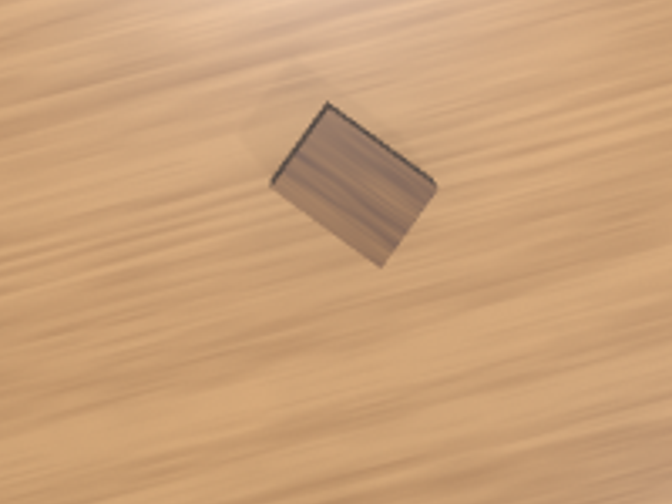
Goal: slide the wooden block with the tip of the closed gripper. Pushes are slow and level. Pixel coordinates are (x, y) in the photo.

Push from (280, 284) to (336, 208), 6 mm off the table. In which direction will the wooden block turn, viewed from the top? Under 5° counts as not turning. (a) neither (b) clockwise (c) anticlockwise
a
